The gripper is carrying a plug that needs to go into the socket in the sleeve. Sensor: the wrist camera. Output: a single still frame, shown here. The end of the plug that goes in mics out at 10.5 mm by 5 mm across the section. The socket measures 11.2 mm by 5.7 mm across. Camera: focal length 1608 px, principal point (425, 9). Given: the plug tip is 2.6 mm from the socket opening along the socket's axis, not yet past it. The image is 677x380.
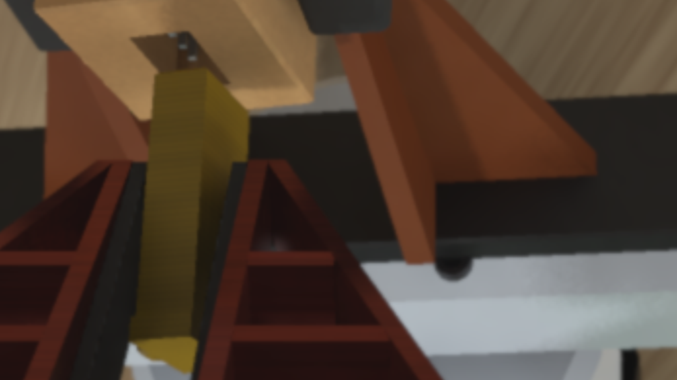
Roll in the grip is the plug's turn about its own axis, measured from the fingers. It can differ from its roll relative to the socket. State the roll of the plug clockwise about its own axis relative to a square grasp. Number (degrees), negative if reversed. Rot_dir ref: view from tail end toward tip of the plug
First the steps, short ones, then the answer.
Across its tip, its midline runs from (177, 93) to (229, 88)
Square in the fingers, that would run from (175, 91) to (230, 90)
So it's rolled about 15° counterclockwise
Final answer: -15
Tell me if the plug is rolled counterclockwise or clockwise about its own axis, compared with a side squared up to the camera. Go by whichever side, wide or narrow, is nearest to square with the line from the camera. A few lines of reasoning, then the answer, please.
Across its tip, its midline runs from (177, 93) to (229, 88)
Square to the camera, that would run from (175, 89) to (230, 92)
So it's rolled about 23° counterclockwise
Final answer: counterclockwise
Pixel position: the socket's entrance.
(181, 61)
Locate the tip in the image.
(203, 90)
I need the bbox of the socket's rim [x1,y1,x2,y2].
[128, 30, 231, 89]
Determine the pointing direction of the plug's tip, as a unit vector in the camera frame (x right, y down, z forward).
[0.00, -0.90, 0.43]
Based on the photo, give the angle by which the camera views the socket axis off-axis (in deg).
64 degrees
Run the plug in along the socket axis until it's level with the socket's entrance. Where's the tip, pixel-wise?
(205, 64)
